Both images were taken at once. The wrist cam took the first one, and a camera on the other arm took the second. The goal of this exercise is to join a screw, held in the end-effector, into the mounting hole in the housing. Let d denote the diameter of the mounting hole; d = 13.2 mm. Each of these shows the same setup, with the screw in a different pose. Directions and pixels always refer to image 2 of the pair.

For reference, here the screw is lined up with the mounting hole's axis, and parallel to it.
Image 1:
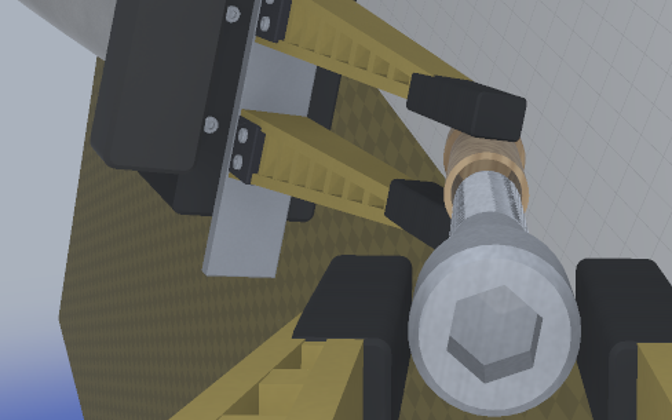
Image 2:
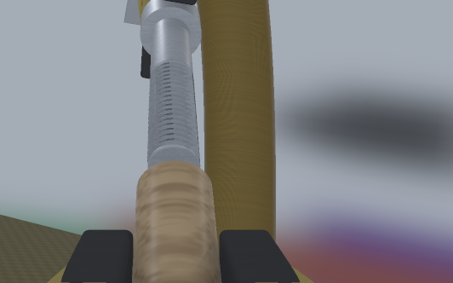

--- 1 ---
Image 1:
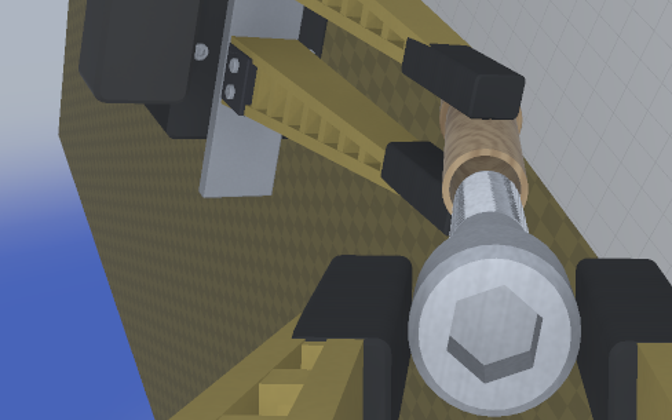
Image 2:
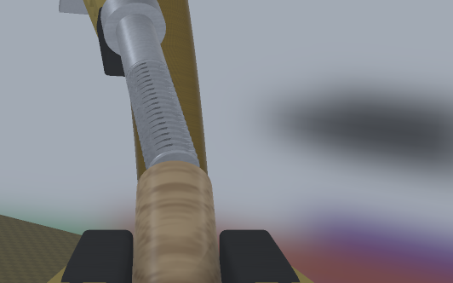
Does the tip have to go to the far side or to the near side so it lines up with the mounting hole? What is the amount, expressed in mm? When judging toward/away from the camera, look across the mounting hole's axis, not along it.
Near side, 0.2 mm

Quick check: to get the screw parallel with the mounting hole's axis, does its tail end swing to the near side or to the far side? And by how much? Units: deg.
Far side, 3.0 degrees
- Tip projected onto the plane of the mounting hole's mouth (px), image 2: (174, 190)
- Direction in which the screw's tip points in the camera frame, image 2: [0.17, 0.55, -0.81]

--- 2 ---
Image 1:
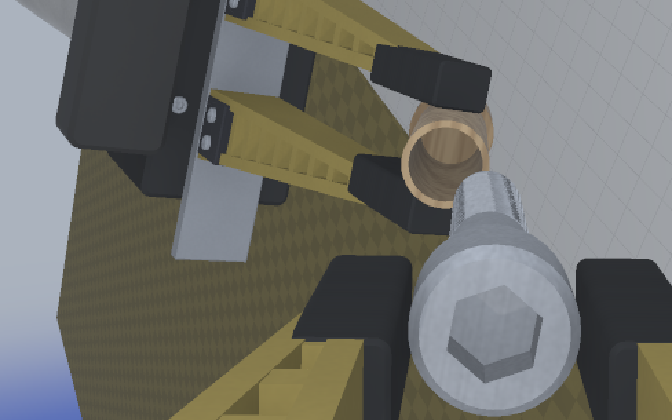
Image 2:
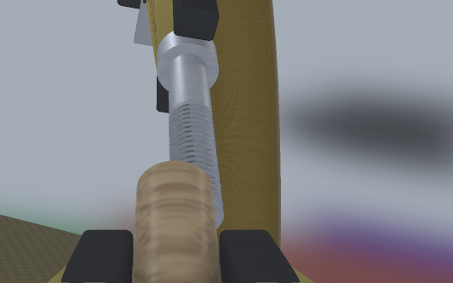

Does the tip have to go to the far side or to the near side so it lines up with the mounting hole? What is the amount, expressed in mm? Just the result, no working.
Near side, 8.8 mm

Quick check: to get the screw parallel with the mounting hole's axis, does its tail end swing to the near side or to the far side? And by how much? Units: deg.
0.0 degrees
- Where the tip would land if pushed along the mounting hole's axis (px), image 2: (197, 220)
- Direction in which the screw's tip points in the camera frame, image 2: [0.00, 0.52, -0.85]
